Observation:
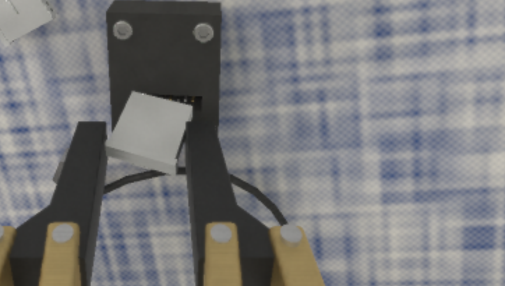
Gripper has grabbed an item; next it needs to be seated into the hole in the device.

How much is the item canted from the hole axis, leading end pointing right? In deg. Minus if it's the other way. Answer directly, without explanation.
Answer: +9.0
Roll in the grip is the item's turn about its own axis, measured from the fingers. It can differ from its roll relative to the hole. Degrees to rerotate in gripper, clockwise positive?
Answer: +2.9°
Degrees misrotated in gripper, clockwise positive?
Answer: -2.9°
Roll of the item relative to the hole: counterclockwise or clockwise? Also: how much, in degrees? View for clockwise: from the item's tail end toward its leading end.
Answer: Clockwise, 3.1°
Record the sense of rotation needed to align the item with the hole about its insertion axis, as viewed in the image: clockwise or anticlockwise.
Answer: anticlockwise
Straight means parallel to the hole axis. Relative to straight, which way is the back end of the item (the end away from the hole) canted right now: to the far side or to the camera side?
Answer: Far side
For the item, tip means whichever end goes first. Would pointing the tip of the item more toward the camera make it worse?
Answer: Yes
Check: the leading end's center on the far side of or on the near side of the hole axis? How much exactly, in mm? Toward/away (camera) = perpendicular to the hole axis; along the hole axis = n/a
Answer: Near side, 1 mm
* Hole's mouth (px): (170, 102)
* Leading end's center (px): (162, 102)
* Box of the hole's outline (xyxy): [138, 93, 201, 111]
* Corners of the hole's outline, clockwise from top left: (138, 93), (201, 96), (201, 111), (139, 108)
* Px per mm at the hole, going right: 3.0
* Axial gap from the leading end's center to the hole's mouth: 3 mm
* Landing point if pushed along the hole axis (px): (163, 97)
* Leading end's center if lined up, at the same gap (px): (169, 107)
